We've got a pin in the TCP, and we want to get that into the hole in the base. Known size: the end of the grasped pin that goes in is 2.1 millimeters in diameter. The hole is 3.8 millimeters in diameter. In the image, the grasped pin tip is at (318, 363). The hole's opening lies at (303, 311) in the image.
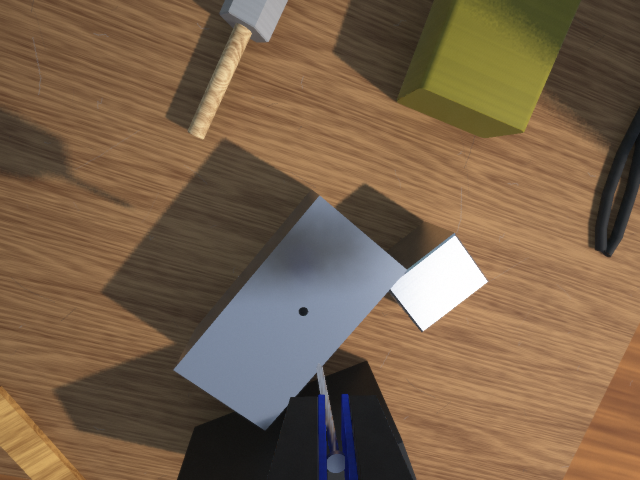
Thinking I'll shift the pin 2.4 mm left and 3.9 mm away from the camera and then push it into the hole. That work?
No. That move goes the wrong way. Move the pin 2.4 mm left and 3.9 mm toward the camera. Then guide it straight in.
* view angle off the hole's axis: 22°
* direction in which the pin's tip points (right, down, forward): [-0.10, -0.19, 0.98]
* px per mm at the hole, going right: 2.4
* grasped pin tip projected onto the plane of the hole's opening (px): (310, 319)
